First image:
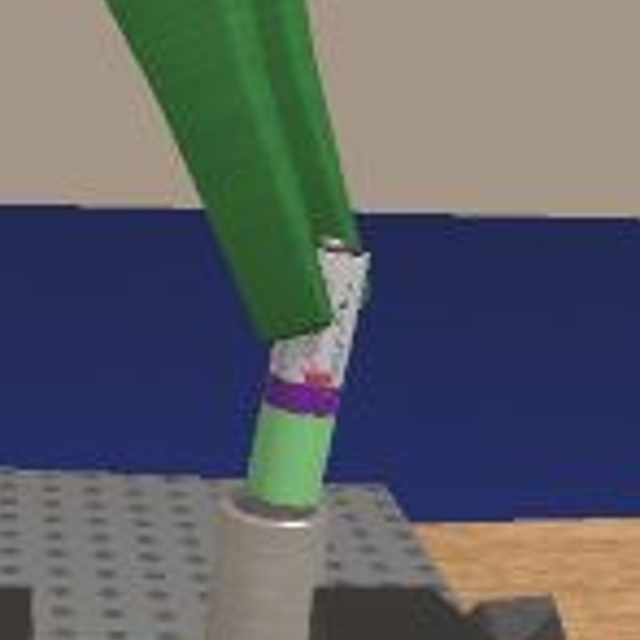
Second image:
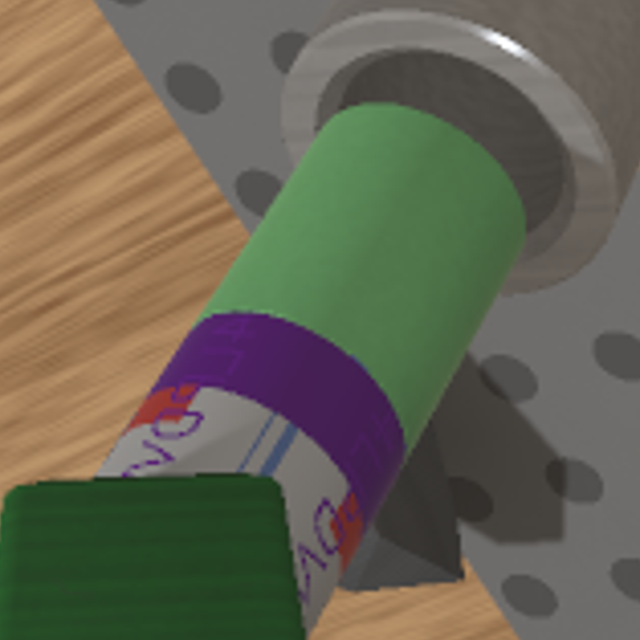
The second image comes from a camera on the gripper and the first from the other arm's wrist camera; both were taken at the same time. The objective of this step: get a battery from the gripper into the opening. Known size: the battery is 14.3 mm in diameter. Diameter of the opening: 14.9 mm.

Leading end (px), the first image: (281, 495)
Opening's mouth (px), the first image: (273, 504)
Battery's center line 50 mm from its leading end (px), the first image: (331, 246)
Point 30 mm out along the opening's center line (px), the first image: (289, 357)
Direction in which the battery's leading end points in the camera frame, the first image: [-0.16, 0.96, 0.25]
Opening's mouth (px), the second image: (443, 160)
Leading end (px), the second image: (421, 189)
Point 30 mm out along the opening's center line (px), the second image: (259, 509)
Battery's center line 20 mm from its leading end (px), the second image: (279, 424)
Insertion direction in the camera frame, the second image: [0.40, -0.48, 0.78]
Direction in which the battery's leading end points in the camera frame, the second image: [0.46, -0.52, 0.72]
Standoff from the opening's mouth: 1.7 mm
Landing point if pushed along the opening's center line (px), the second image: (430, 172)
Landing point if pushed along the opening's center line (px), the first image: (280, 503)
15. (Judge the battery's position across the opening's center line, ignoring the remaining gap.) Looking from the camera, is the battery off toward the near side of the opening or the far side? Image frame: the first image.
Far side
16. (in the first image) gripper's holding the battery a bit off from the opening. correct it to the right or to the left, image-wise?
to the left
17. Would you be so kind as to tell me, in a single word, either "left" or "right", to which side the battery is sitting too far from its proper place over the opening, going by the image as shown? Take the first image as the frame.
right
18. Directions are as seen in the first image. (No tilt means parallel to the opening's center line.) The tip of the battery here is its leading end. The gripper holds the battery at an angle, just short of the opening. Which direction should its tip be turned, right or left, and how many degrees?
Right, 5 degrees
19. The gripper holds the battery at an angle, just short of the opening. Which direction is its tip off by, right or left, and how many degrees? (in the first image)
Left, 5 degrees
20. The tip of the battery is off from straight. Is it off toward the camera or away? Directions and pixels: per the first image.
toward
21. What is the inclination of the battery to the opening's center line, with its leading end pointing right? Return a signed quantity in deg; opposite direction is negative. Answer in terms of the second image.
2
